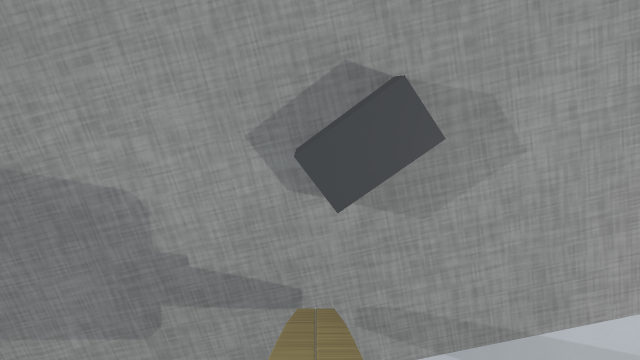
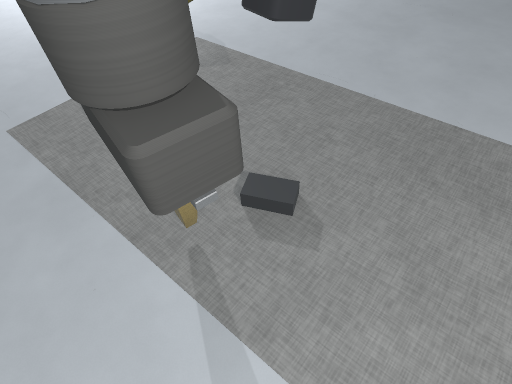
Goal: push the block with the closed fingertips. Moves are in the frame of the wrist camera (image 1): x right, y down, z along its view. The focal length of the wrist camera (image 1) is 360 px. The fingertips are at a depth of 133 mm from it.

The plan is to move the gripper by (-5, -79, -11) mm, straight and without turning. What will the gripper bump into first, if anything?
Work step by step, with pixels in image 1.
Path of the gripper's tip: (315, 316) to (301, 95)
Height above the table: 9 mm to 0 mm
After 39 mm, a finger hits the block at (338, 212).
Answer: The block

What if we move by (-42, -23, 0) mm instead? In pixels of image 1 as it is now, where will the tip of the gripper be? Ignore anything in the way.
(201, 255)

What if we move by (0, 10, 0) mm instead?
(315, 343)

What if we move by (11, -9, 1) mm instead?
(345, 290)

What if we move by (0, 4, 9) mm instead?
(316, 319)
